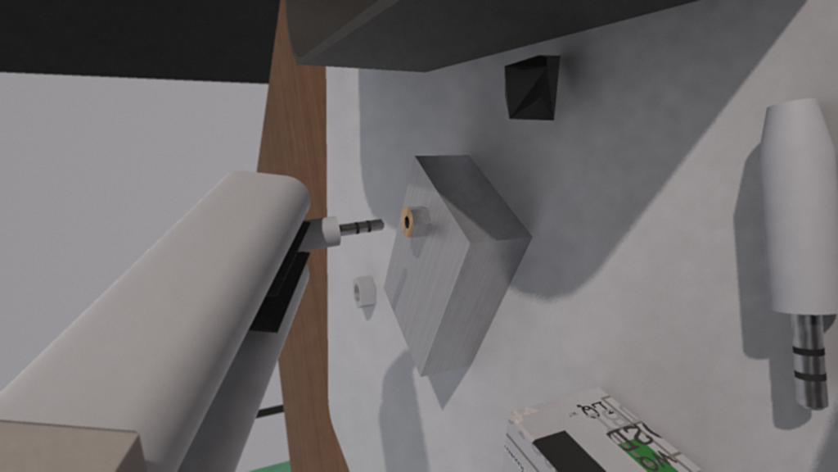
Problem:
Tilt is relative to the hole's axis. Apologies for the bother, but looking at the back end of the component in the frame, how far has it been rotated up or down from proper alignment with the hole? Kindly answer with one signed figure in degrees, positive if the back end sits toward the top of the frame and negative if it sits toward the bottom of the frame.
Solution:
-3.7°
